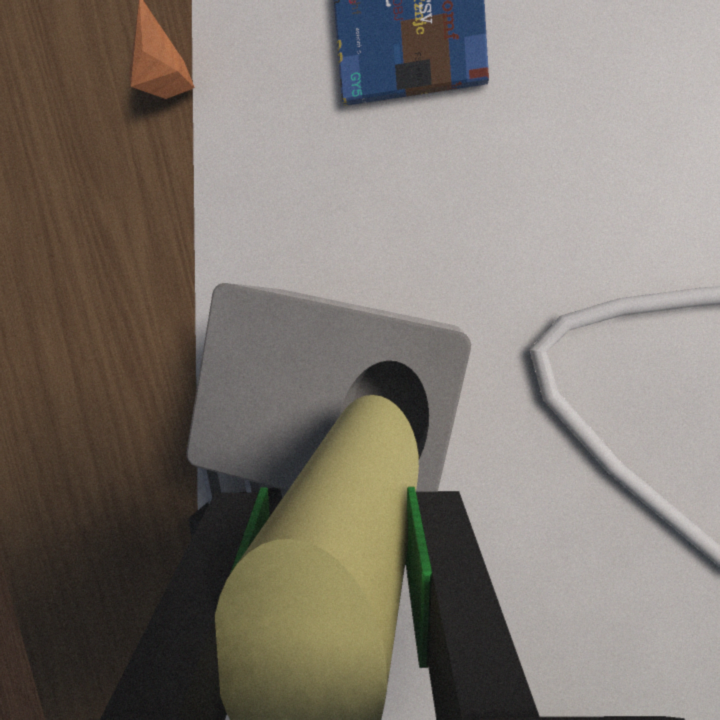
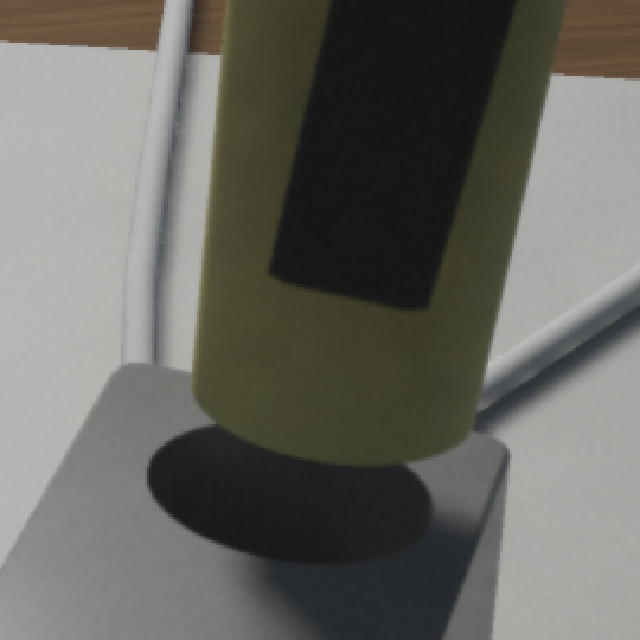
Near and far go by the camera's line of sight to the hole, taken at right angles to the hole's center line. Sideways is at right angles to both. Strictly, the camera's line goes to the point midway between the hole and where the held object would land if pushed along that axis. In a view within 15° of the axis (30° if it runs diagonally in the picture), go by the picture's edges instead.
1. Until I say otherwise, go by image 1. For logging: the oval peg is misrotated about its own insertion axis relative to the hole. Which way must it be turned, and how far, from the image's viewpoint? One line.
clockwise 11.1 degrees
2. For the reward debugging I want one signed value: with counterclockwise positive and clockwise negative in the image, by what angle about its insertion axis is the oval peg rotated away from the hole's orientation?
11.1°
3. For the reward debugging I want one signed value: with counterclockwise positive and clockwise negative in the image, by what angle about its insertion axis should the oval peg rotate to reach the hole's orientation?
-11.1°
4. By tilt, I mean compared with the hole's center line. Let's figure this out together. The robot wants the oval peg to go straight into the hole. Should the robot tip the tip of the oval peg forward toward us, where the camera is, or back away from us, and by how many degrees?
Back away from us, 5.4 degrees.
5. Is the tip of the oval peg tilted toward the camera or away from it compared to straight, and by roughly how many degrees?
Toward the camera, 5.4°
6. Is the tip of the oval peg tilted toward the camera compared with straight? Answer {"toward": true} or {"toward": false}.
{"toward": true}
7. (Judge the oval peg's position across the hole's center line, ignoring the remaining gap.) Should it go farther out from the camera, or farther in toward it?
Farther in toward the camera, 4 mm.
